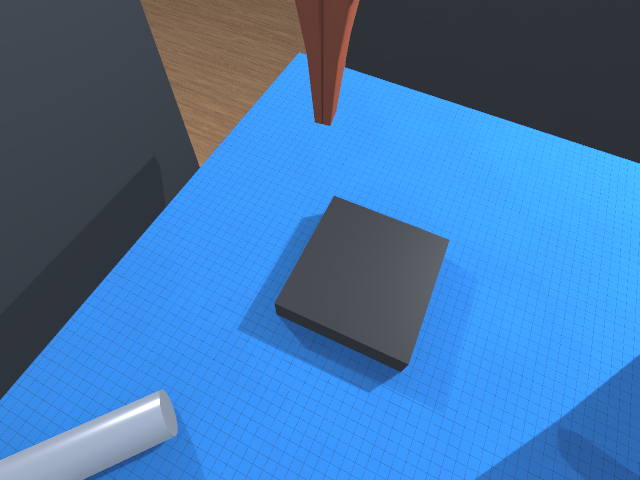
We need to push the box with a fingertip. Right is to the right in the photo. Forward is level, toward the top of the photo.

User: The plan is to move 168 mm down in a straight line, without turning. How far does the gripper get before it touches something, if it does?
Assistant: About 128 mm
